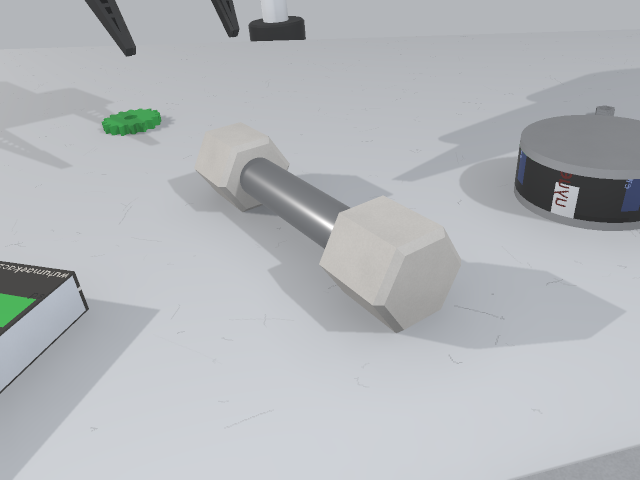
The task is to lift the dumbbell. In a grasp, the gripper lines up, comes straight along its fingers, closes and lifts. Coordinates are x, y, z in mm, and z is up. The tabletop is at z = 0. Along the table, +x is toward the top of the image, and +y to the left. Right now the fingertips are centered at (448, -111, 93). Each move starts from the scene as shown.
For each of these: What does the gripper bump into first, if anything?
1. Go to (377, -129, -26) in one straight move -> The dumbbell
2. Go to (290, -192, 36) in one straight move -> The dumbbell
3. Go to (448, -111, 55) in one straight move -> Nothing
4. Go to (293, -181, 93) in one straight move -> Nothing
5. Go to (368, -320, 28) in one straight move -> The can
